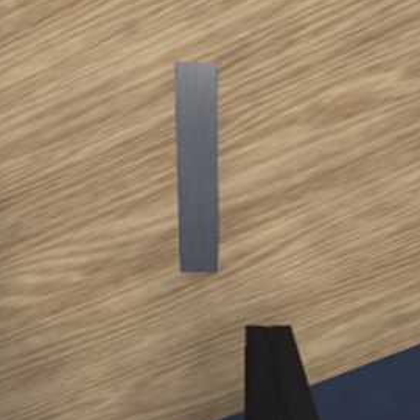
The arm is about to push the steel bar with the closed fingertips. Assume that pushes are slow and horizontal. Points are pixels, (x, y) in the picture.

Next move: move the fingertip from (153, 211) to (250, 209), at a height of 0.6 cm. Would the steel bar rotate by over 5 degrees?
Yes.
